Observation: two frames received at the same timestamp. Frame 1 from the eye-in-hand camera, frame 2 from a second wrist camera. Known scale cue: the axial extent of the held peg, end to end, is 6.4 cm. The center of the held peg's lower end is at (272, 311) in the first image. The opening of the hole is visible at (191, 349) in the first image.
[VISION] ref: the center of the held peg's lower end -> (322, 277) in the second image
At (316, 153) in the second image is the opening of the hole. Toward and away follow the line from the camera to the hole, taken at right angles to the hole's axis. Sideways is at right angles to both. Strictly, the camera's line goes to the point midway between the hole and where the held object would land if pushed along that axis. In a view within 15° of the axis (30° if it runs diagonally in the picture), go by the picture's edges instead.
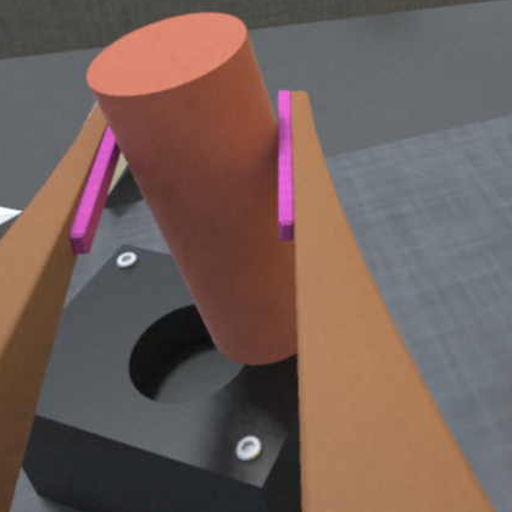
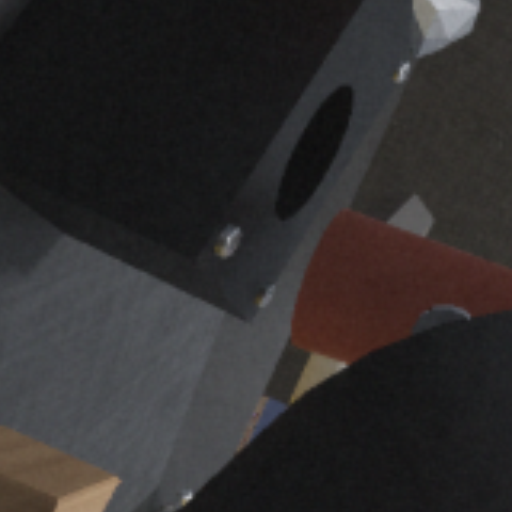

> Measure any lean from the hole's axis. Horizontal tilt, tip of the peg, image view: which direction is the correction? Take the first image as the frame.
Left
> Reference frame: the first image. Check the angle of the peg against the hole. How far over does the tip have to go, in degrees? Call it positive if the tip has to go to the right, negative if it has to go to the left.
-7°
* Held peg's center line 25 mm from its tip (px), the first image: (238, 225)
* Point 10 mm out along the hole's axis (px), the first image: (182, 318)
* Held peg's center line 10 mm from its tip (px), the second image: (376, 296)
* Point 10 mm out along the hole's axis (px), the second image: (368, 180)
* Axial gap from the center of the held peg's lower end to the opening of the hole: 10 mm
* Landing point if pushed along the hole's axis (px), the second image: (268, 250)
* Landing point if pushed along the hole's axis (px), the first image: (279, 343)
